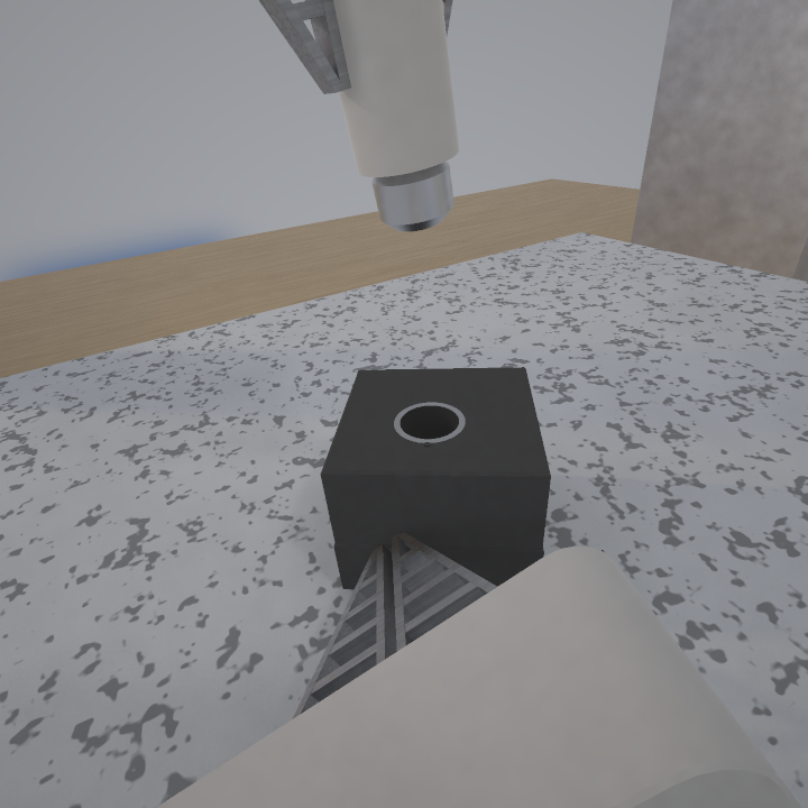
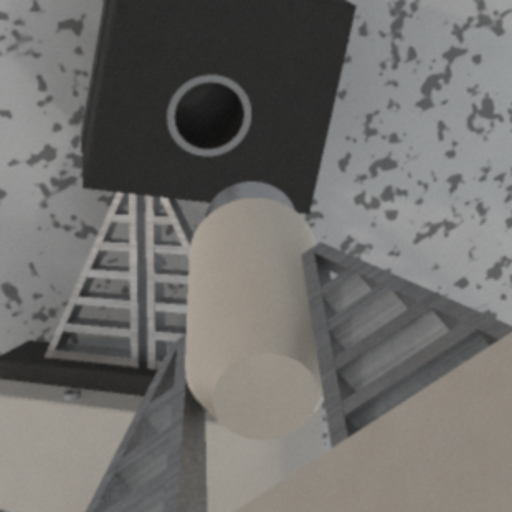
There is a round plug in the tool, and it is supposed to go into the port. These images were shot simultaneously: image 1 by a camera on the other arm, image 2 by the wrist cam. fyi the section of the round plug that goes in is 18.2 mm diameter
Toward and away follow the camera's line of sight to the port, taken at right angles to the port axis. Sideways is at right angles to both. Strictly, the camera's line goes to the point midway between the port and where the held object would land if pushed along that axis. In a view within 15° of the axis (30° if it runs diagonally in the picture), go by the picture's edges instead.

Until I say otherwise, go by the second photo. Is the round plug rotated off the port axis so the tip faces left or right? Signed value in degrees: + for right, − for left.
9
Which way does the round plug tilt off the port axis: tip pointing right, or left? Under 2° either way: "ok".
Right
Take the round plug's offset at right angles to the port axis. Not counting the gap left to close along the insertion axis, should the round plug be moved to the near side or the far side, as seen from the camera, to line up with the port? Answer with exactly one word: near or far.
near
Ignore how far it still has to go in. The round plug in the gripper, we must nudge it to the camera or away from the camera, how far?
To the camera, 1.9 mm.
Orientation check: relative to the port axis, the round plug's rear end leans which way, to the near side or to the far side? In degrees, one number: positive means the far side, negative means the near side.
2
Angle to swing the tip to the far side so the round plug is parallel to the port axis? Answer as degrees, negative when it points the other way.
2
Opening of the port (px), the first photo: (429,421)
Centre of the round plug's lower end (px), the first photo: (418,221)
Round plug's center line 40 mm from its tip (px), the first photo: (382,15)
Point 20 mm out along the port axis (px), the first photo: (426,365)
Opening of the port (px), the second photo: (209,116)
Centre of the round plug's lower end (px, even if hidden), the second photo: (249,216)
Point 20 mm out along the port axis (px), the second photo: (220,140)
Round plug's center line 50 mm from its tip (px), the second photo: (264,389)
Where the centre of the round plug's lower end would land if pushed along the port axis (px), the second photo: (208,123)
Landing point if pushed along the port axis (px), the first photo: (429,425)
